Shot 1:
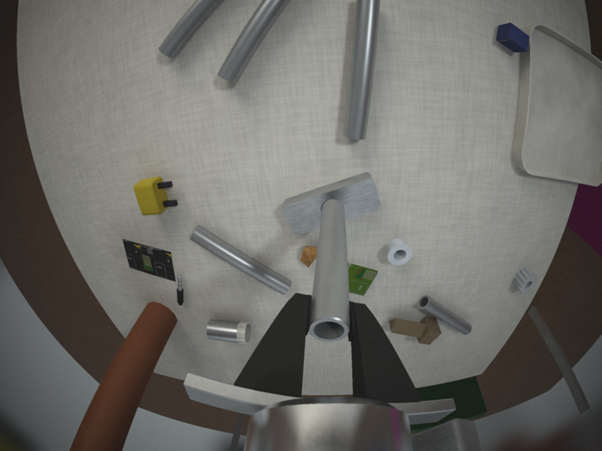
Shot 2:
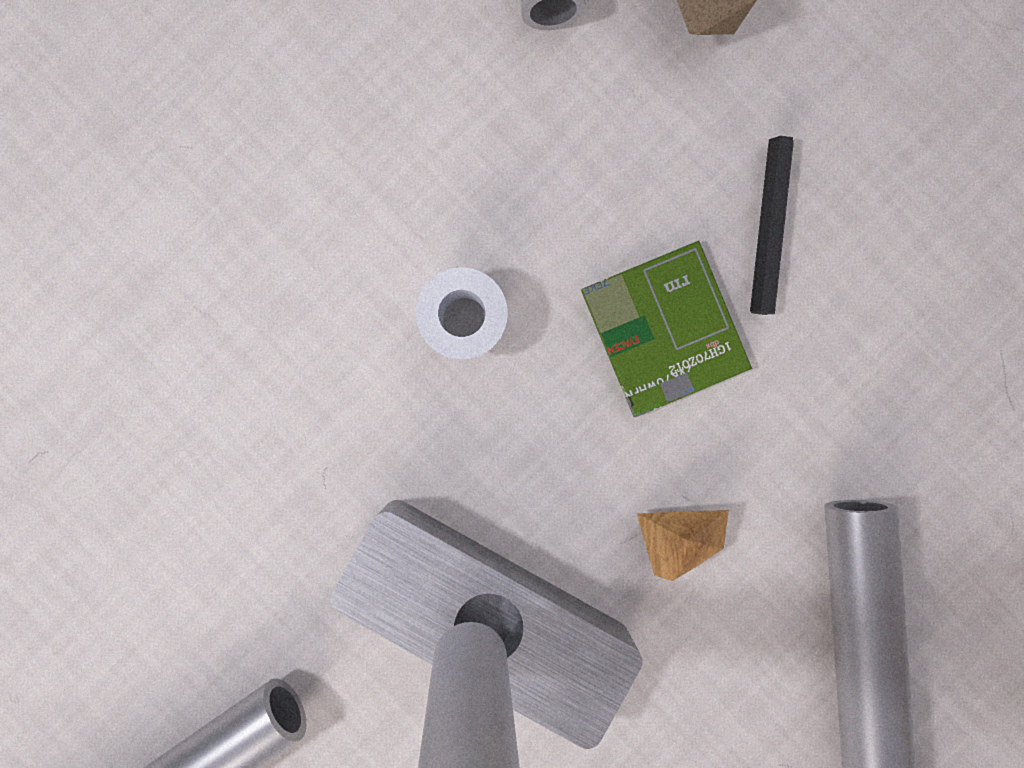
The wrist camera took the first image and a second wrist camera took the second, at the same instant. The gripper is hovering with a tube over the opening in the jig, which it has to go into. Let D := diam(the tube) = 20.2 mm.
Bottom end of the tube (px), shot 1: (333, 209)
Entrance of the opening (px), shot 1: (331, 209)
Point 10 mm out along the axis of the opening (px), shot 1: (332, 213)
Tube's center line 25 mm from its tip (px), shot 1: (332, 223)
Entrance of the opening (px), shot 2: (488, 628)
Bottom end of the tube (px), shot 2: (470, 658)
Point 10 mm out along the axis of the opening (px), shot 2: (488, 642)
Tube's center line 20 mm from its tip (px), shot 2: (469, 696)
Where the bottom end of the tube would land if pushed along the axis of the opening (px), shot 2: (472, 639)
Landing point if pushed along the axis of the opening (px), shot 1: (332, 203)
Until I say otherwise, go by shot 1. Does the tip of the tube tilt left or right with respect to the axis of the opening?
Right
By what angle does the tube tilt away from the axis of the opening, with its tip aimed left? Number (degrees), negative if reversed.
-2
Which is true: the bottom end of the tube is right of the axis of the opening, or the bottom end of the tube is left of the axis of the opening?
Right
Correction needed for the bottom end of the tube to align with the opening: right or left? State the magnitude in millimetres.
1.3 mm left
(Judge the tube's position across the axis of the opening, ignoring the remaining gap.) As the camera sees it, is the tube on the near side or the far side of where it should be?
the near side
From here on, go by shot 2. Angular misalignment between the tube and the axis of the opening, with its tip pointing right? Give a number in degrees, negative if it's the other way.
-2
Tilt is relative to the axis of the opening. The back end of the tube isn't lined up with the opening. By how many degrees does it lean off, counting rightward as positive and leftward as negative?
+2°
